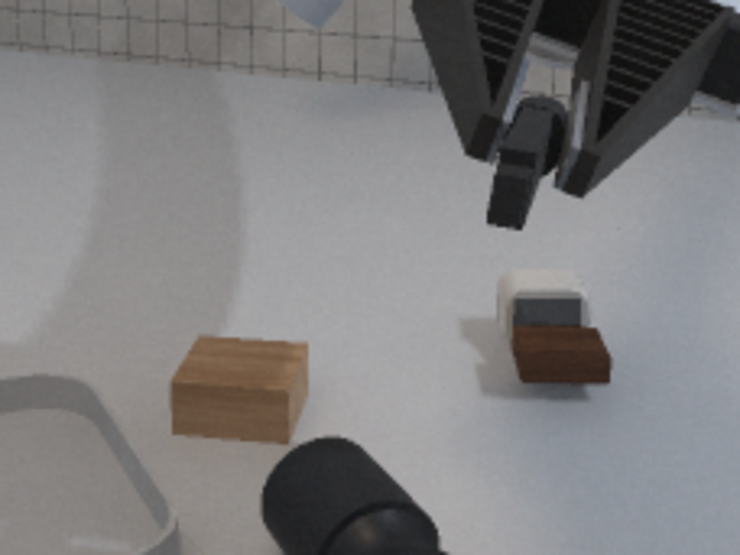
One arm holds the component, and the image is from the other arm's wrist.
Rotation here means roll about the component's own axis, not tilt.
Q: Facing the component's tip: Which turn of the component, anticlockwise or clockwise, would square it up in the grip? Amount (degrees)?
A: 12° clockwise
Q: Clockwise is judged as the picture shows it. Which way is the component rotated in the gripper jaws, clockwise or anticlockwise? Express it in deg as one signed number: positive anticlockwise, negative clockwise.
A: 12
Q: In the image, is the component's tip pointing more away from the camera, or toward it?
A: toward
